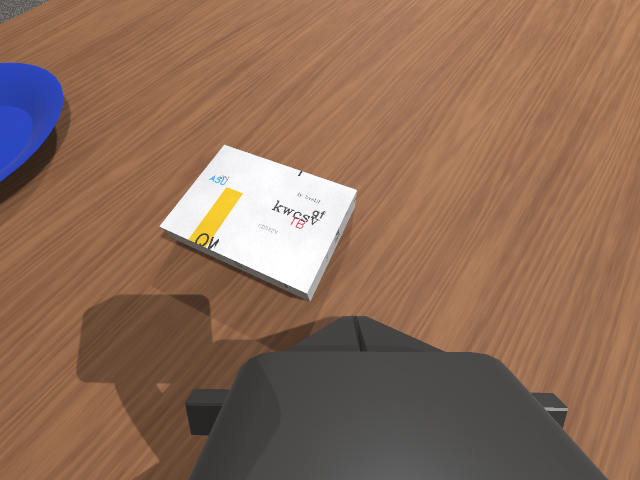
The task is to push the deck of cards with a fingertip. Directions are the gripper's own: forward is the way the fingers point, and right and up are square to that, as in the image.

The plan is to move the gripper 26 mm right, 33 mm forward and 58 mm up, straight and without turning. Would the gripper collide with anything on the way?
No.

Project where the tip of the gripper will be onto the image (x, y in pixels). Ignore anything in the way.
(397, 192)

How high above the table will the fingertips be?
21 mm

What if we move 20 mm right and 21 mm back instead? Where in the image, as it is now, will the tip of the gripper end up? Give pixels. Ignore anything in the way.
(407, 347)

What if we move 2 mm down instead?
(353, 322)

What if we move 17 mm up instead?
(353, 287)

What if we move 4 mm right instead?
(362, 319)
